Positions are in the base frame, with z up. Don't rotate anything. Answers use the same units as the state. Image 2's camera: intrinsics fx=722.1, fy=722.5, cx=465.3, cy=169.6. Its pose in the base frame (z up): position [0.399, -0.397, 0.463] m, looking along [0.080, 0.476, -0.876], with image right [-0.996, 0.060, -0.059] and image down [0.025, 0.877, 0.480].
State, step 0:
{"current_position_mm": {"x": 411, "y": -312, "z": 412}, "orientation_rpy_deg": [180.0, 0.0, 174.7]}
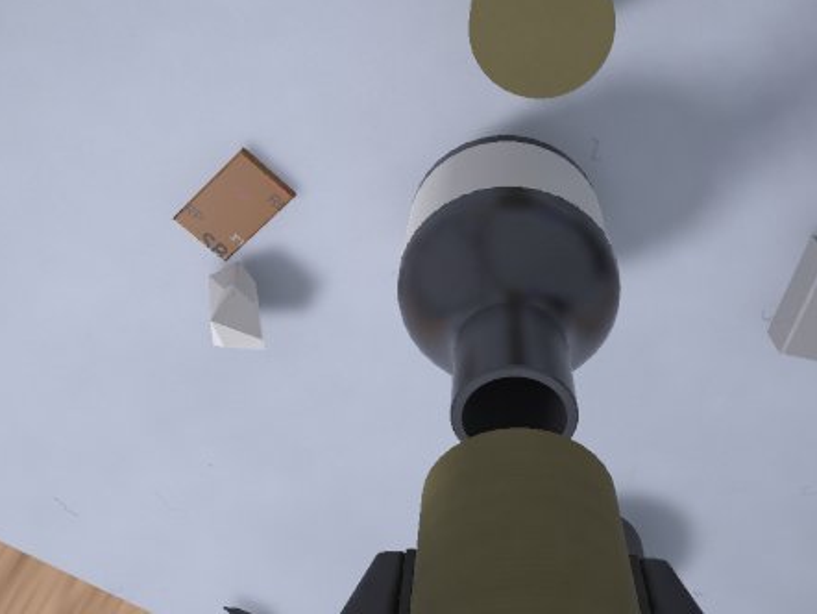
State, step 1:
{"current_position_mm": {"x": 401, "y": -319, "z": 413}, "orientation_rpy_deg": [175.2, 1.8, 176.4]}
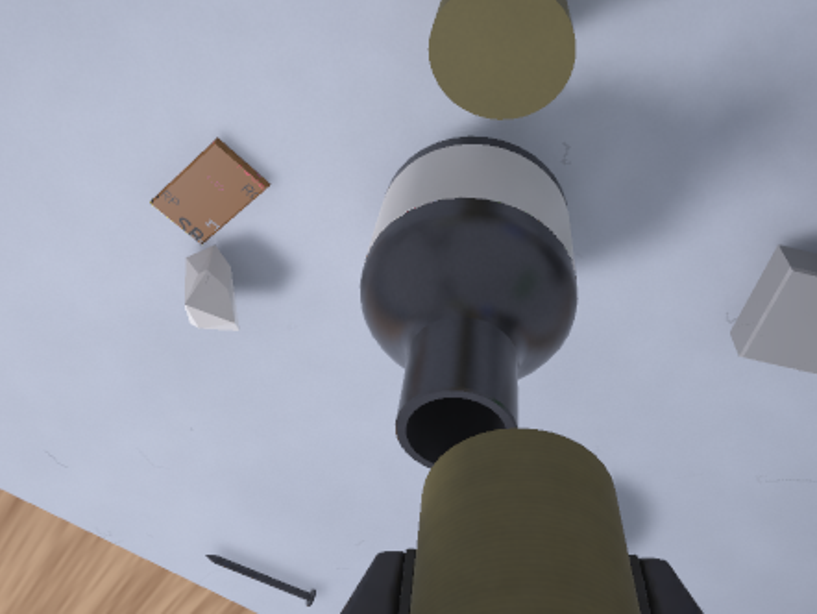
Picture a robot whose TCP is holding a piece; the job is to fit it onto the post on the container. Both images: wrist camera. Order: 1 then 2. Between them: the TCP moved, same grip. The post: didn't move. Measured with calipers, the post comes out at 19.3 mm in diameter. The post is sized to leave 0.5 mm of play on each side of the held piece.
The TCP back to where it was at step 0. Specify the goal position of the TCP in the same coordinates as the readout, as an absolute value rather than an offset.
{"x": 411, "y": -312, "z": 412}
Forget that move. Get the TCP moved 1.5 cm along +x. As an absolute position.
{"x": 416, "y": -319, "z": 413}
